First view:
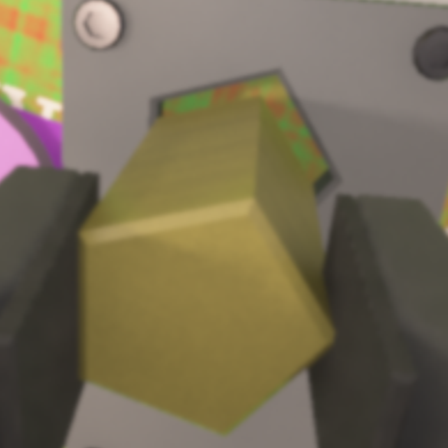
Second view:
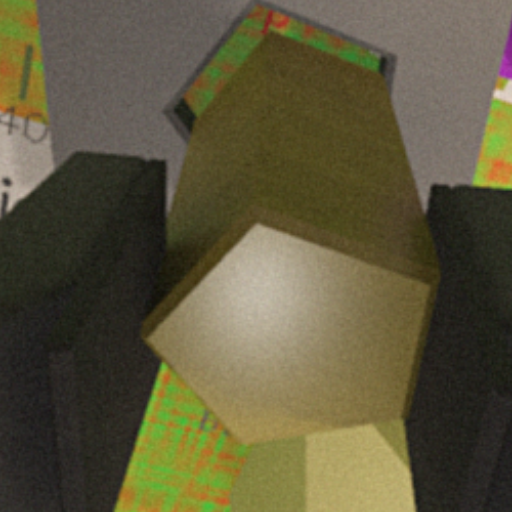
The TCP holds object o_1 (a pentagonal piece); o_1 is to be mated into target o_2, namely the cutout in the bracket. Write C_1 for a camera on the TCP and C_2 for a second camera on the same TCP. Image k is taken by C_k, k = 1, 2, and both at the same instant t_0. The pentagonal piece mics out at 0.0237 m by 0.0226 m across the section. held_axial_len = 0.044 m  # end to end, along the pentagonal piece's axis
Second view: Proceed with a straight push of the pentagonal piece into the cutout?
Yes. It's lined up and straight, so guide it straight in.
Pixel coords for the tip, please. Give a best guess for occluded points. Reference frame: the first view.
[225, 173]
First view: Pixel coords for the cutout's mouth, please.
[233, 170]
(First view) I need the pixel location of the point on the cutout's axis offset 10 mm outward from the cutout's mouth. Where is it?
[229, 192]
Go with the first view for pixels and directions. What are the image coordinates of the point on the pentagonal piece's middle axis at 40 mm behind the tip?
[197, 304]
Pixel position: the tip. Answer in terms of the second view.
[294, 124]
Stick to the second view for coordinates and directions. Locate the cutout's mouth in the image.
[285, 120]
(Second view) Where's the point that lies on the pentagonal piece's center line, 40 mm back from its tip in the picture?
[294, 314]
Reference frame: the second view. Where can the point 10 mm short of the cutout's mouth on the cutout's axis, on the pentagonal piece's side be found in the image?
[285, 153]
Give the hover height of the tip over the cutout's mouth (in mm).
1.4 mm
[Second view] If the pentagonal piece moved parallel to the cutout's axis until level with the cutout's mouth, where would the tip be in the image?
[294, 119]
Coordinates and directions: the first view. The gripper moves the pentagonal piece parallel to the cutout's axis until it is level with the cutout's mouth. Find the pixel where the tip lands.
[225, 170]
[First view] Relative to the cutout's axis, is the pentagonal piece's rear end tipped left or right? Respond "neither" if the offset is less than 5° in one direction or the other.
neither
